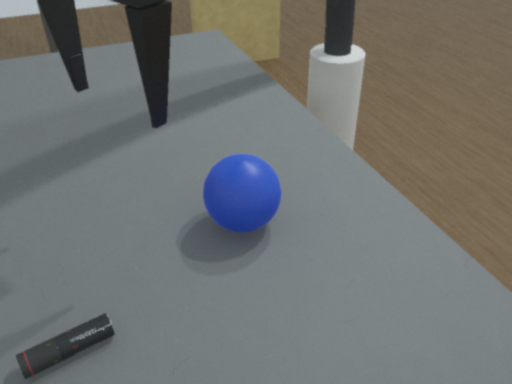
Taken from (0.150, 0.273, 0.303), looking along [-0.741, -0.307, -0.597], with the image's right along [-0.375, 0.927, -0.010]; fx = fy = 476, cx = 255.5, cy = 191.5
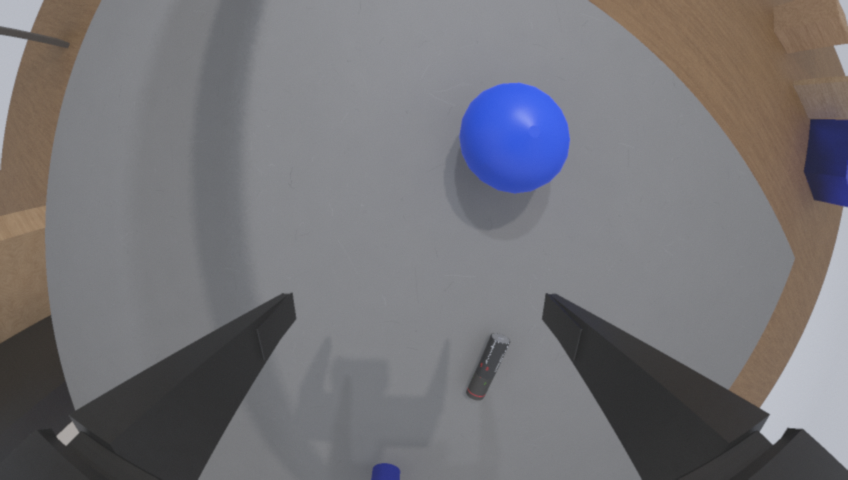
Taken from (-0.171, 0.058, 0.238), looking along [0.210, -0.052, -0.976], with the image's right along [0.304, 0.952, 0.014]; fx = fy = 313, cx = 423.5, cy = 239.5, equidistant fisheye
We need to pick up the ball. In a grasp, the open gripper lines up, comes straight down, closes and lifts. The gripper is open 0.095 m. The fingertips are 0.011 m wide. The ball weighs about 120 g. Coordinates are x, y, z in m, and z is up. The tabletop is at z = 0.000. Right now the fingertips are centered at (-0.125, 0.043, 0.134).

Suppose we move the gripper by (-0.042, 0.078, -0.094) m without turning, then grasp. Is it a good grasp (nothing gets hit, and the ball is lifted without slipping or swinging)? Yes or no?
Yes

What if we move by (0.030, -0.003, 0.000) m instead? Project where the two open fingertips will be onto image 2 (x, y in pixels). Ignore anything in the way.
(319, 369) and (545, 367)

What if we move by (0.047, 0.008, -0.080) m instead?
(379, 316) and (522, 314)

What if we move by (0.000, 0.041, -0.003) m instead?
(395, 273) and (624, 269)

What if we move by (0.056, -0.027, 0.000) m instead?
(301, 419) and (503, 424)
